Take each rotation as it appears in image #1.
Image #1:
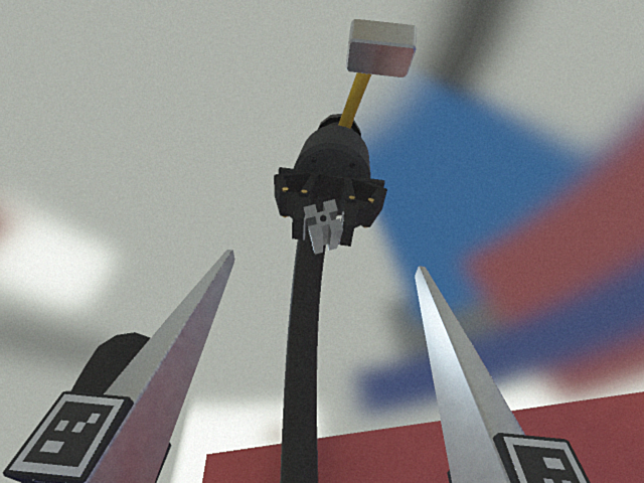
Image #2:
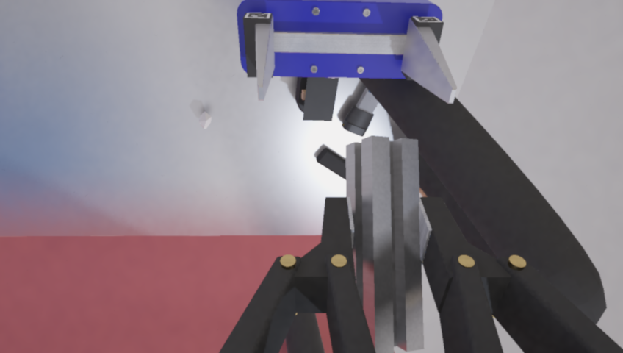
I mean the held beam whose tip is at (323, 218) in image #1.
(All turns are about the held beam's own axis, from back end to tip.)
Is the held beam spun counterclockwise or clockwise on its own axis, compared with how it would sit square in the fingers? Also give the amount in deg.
counterclockwise, 22.4 degrees

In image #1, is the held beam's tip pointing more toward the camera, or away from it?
toward
